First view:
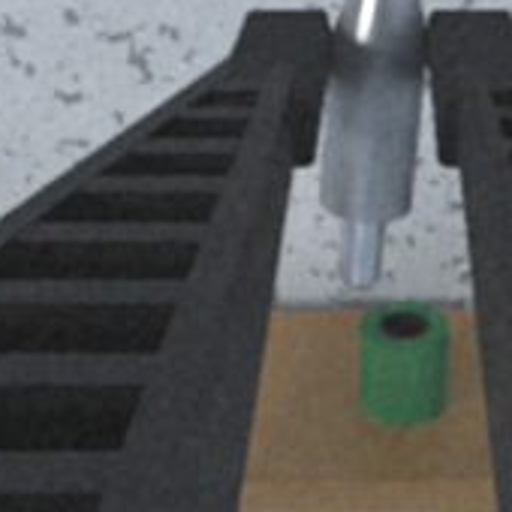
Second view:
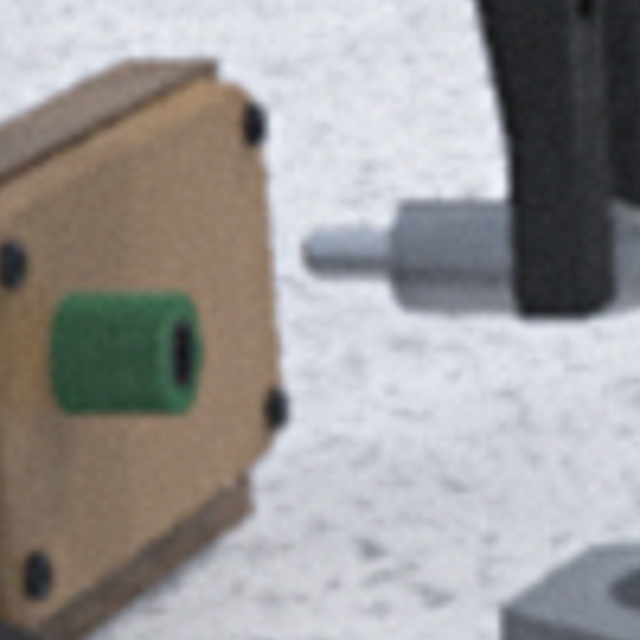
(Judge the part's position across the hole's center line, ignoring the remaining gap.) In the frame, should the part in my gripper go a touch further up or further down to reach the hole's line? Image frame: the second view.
down
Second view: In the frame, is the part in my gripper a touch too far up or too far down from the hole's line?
up
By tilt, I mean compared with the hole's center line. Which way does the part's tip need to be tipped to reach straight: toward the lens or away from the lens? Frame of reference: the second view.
Toward the lens, by 5.0°.
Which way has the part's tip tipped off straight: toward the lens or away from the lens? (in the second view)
Away from the lens, by 5.0°.
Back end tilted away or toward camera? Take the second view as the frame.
toward
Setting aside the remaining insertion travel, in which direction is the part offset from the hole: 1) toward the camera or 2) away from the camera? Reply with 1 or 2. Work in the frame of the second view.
2
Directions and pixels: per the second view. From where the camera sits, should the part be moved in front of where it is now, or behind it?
in front
